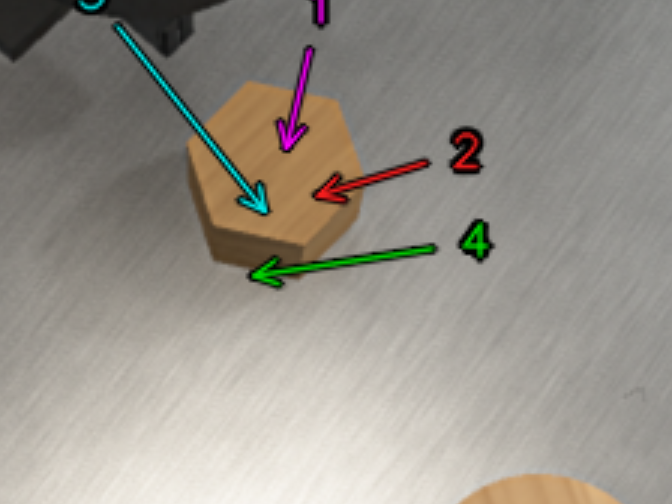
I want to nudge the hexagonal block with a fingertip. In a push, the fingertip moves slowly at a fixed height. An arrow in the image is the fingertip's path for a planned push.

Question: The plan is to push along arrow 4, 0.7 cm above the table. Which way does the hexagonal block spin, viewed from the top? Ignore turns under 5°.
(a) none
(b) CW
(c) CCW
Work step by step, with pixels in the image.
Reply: The push goes from (432, 248) to (253, 275).
In the image, it goes mostly left.
The center of mass is at (274, 181). Projected to the push's height, it's at (273, 191).
The push's line passes below the center of mass.
Pushing left, below the center of mass, turns it clockwise.
Answer: b
